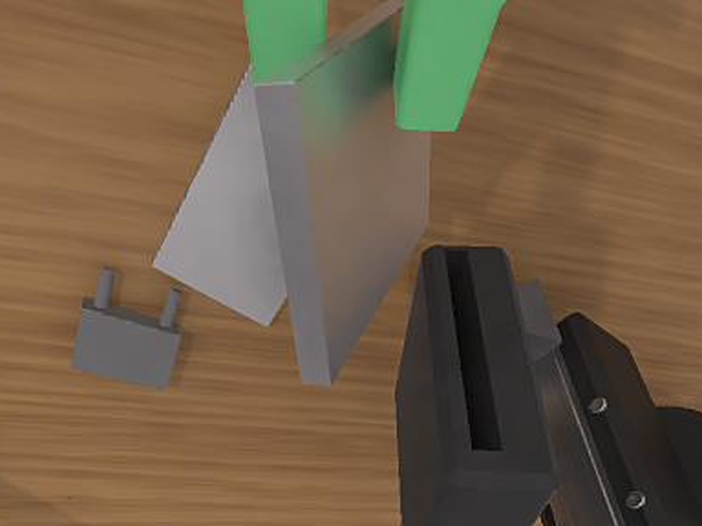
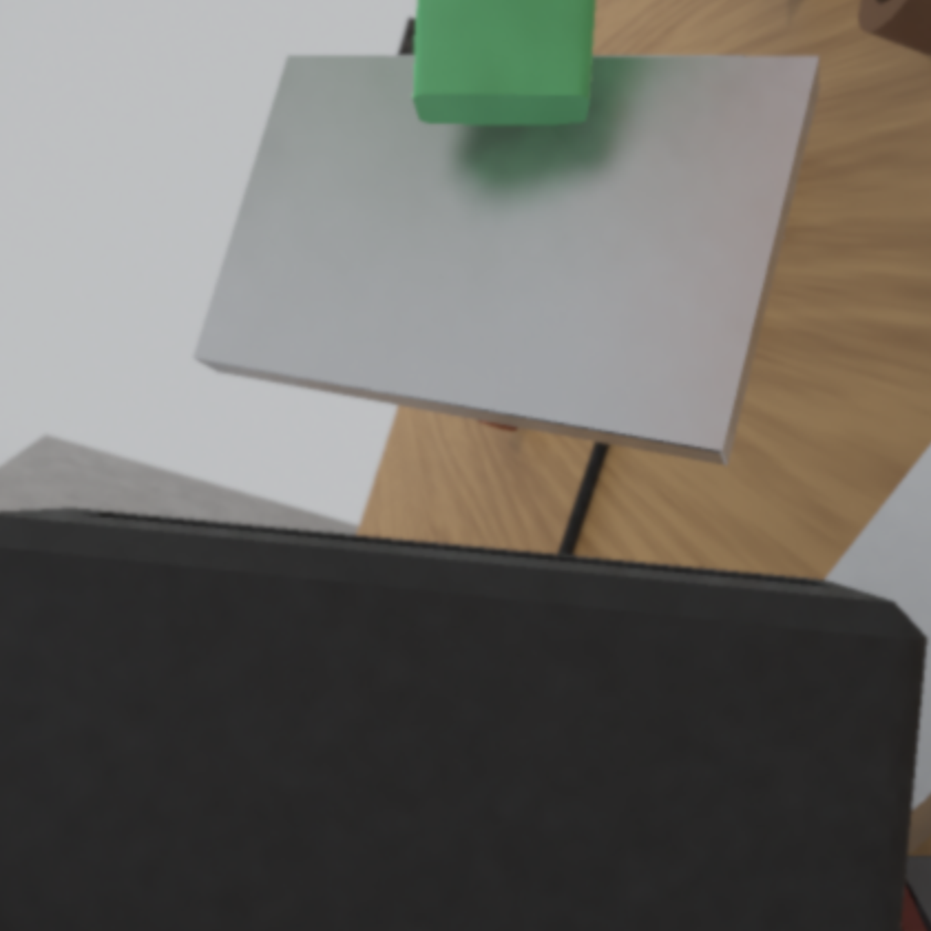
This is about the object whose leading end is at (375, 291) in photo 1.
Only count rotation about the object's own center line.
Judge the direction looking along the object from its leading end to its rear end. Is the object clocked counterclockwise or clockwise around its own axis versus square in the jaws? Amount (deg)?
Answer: 20° counterclockwise
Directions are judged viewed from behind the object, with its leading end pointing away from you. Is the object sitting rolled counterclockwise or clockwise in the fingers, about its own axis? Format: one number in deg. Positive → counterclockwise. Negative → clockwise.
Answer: -20
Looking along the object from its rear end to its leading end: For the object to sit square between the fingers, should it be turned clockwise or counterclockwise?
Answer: Counterclockwise
